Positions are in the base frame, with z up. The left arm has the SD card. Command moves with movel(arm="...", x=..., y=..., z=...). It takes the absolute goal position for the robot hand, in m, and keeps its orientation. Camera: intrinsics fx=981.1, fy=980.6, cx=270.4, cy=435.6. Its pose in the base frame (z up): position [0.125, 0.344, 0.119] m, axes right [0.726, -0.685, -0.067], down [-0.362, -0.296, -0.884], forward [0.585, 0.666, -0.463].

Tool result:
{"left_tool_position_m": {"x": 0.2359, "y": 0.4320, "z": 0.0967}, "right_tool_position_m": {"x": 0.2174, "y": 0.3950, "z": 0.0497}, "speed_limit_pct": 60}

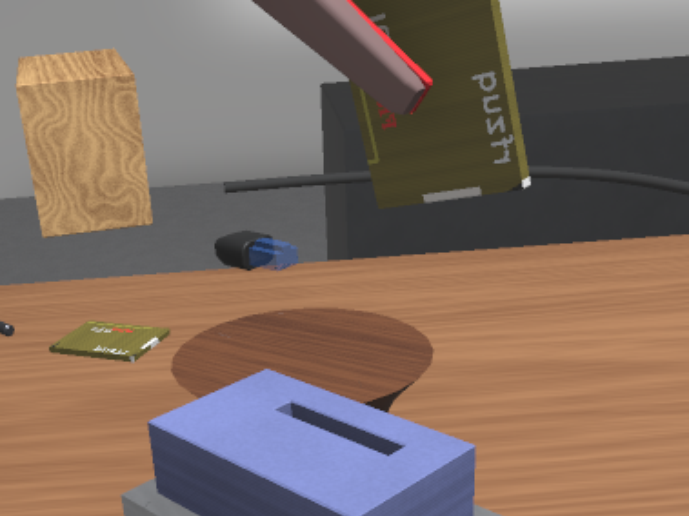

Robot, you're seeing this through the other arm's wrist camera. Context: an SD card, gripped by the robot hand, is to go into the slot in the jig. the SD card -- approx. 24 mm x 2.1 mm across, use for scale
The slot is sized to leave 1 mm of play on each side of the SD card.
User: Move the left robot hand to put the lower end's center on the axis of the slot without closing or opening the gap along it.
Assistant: movel(arm="left", x=0.2283, y=0.4489, z=0.0967)
